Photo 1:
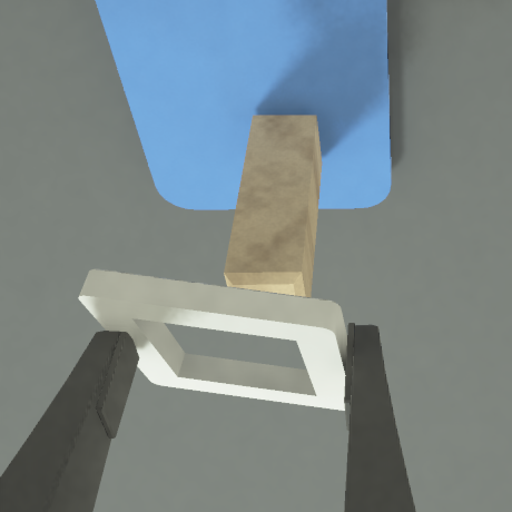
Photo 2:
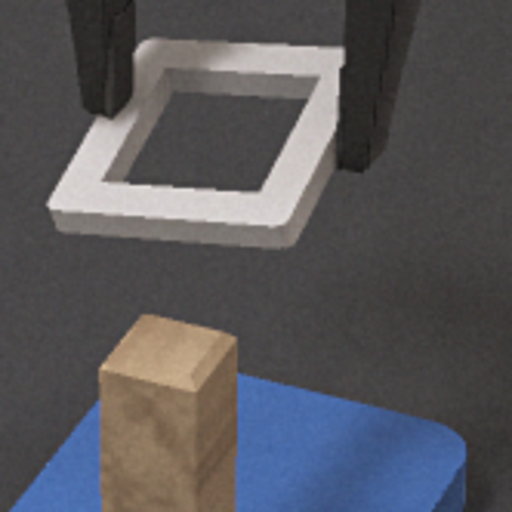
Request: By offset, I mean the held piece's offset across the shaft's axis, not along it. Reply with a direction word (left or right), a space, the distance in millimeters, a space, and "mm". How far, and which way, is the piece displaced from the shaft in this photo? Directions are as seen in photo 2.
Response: right 7.6 mm
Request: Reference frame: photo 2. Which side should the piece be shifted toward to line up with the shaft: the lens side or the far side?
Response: the lens side
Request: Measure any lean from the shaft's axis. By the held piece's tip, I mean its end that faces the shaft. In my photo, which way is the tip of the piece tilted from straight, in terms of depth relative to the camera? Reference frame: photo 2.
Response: Away from the camera
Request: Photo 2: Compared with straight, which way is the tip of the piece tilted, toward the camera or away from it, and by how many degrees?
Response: Away from the camera, 8.4°
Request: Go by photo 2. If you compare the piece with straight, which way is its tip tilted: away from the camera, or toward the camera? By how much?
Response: Away from the camera, 8.4 degrees
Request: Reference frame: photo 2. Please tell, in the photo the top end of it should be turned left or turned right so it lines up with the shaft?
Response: right
